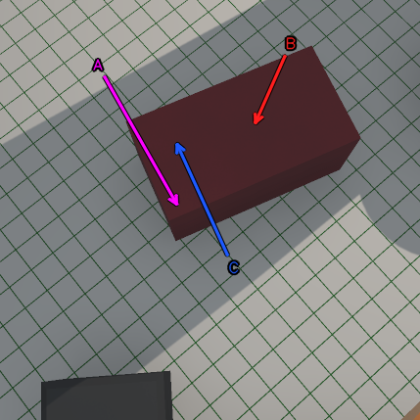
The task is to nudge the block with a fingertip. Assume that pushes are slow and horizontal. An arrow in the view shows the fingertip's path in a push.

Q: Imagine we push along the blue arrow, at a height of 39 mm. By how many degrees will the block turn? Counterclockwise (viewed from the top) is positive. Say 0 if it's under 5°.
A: -40
